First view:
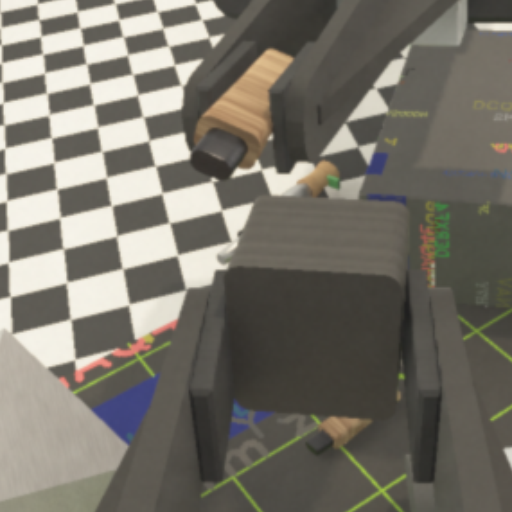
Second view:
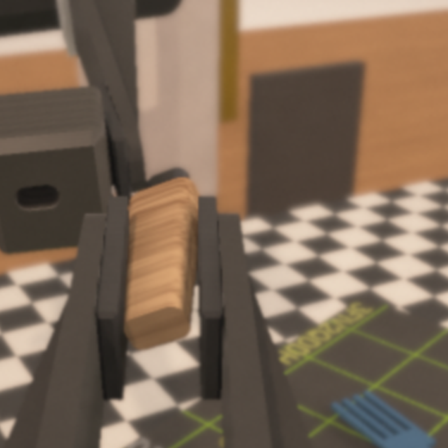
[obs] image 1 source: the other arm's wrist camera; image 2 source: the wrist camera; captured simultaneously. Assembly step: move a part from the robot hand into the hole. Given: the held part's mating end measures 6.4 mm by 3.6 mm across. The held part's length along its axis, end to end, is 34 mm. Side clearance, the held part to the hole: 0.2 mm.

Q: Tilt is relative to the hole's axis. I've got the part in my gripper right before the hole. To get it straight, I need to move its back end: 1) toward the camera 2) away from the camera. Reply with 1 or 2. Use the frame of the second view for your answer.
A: 2
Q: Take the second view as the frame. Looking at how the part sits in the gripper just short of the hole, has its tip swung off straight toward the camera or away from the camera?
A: Its tip has swung 2° away from the camera.
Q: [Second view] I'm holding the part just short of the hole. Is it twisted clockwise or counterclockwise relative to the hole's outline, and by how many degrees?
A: Counterclockwise, 19 degrees.
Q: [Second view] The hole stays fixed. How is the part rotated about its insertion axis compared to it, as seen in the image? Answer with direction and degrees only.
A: counterclockwise 19 degrees
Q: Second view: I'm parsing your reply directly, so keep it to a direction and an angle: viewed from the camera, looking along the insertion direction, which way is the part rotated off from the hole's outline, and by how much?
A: counterclockwise 19°
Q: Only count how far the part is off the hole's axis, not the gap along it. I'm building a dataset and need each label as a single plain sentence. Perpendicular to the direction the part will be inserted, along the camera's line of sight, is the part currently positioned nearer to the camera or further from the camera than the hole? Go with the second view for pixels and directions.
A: It is positioned nearer to the camera.
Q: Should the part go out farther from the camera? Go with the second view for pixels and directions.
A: Yes
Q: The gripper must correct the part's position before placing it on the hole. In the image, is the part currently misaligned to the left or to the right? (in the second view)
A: To the right
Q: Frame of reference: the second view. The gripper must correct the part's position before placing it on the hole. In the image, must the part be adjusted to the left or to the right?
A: To the left
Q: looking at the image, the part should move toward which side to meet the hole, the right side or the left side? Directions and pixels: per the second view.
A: the left side
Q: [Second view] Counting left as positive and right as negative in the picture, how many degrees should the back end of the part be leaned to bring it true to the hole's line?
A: -7°
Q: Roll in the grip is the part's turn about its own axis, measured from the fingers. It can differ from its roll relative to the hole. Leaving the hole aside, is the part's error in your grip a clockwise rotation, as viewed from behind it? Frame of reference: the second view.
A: No
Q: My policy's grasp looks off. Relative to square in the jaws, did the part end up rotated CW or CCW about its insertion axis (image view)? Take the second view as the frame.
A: CCW
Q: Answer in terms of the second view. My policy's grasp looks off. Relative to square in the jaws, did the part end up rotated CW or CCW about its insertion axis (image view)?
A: CCW
